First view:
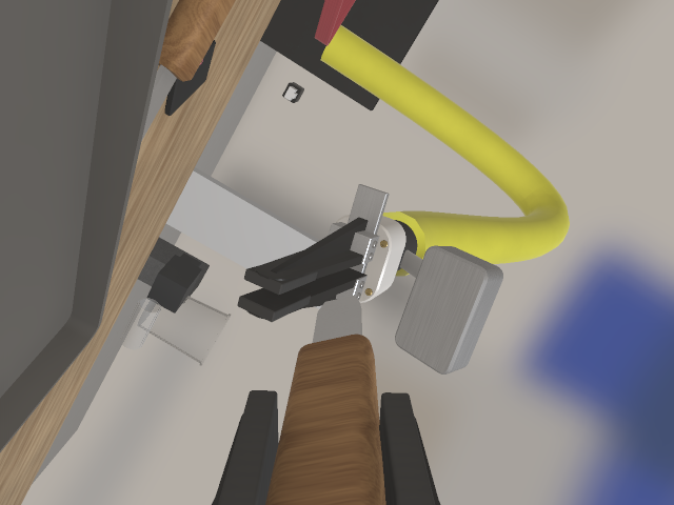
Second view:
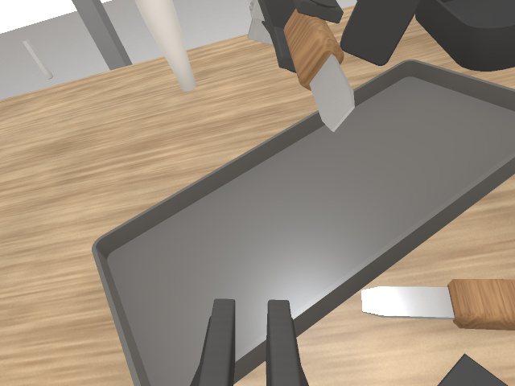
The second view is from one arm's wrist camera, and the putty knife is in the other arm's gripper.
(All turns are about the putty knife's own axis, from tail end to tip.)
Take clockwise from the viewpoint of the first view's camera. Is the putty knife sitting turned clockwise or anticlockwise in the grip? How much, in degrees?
16° anticlockwise
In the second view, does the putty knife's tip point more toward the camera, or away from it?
Toward
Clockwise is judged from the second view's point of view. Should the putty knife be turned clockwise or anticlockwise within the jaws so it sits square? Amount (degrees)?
16° anticlockwise
